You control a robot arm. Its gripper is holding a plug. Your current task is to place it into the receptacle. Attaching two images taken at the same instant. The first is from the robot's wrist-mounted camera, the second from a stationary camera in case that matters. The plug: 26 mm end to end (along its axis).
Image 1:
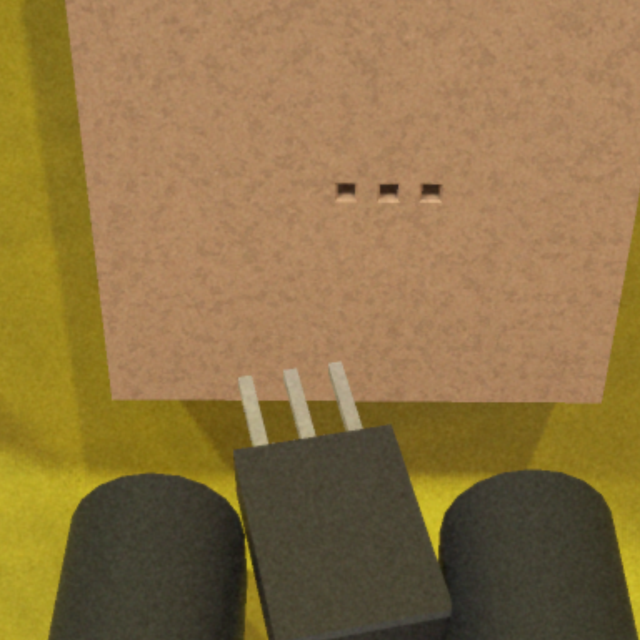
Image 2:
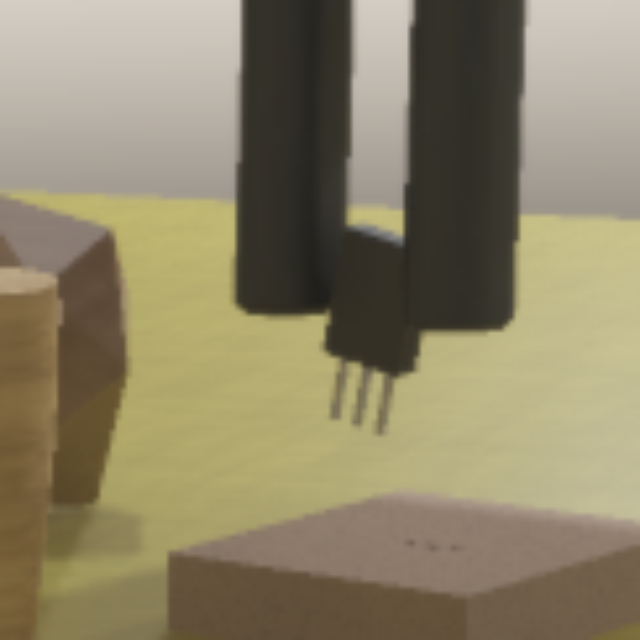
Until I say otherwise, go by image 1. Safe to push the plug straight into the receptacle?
Not yet. Tilt the plug's tail end 12 deg to the left, pivoting on its tip. Shift the plug 8.0 mm to the right and 5.7 mm toward the viewer. Then slide it straight in.
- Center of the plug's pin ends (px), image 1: (290,374)
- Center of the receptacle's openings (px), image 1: (388,193)
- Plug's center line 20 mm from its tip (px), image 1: (346,578)
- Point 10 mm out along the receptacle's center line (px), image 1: (392,268)
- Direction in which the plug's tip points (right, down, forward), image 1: [-0.22, -0.64, 0.73]
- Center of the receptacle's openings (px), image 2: (432,545)
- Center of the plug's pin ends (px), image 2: (356,426)
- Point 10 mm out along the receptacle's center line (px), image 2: (433,469)
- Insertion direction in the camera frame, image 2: [0.02, 0.98, 0.17]
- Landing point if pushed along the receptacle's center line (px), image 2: (356,545)
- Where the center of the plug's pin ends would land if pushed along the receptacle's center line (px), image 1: (294,248)
